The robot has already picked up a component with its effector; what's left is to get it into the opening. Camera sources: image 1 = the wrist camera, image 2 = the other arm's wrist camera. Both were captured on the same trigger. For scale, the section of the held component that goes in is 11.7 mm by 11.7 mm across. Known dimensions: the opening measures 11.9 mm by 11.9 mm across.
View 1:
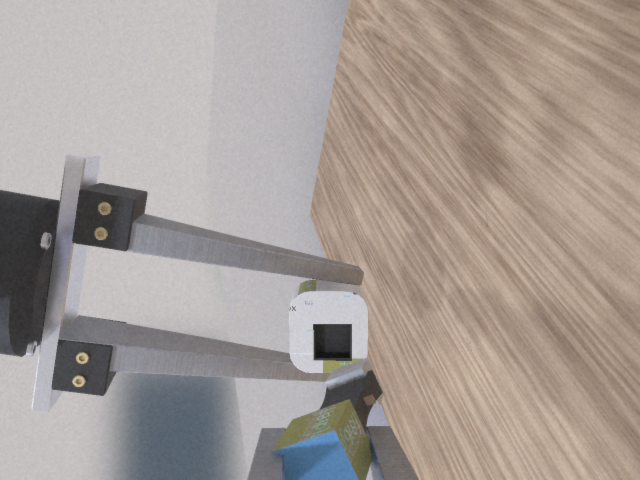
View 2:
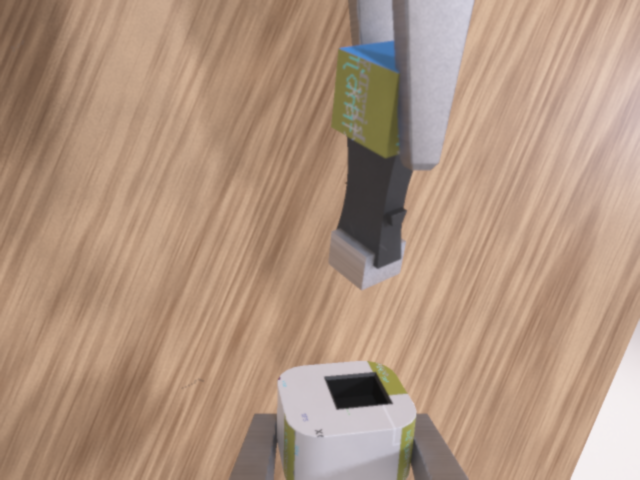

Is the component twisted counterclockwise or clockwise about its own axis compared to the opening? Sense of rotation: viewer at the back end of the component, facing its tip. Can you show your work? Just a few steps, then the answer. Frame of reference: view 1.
Across its tip, its midline runs from [350, 364] to [366, 397]
Matched to the opening, that would run from [358, 363] to [358, 398]
So it's rolled about 26° counterclockwise
So: counterclockwise

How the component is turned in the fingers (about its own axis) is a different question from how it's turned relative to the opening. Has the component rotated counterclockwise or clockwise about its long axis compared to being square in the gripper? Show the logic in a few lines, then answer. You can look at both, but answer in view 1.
Across its tip, its midline runs from [350, 364] to [366, 397]
Square in the fingers, that would run from [358, 363] to [358, 398]
So it's rolled about 26° counterclockwise
So: counterclockwise

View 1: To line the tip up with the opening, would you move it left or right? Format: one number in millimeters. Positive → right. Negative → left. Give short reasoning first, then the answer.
Tip at [358, 380], opening at [332, 342]
Gap along the axis ≈ 27.1 mm
Pushed straight in, it lands at [354, 348]
Its miss has a component of 21.5 px right
Scale that way ≈ 2.92 px/mm
Offset = 21.5 / 2.92 = 7.4 mm
So: -7.4

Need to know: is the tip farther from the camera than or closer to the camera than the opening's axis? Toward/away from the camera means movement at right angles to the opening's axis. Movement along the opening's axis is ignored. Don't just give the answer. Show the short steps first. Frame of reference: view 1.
View 1: tip at [358, 380], opening at [332, 342]
View 2: tip at [363, 269], opening at [357, 389]
Let g be the gap along the axis, d the offset away from view 1's camera, and s the offset to the right in view 1
s ≈ 7.4 mm
In view 1 it looks 11.4 mm out along the axis: 0.34 g + 0.94 d - 0.05 s = 11.4
In view 2 it looks 26.8 mm out along the axis: 0.83 g + 0.21 d + 0.52 s = 26.8
Solving: g = 27.0 mm, d = 2.8 mm
So: farther

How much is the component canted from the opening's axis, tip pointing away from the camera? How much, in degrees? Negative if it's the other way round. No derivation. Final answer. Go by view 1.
1
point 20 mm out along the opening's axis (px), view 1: [332, 365]
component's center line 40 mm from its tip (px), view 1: [326, 449]
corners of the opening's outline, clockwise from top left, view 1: [315, 325], [350, 325], [349, 358], [315, 358]
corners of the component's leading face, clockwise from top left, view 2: [329, 265], [365, 250], [397, 274], [361, 290]
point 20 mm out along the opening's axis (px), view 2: [362, 313]
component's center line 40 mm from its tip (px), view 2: [388, 101]
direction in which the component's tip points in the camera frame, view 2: [-0.07, 0.83, 0.55]
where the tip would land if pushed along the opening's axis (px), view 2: [356, 371]
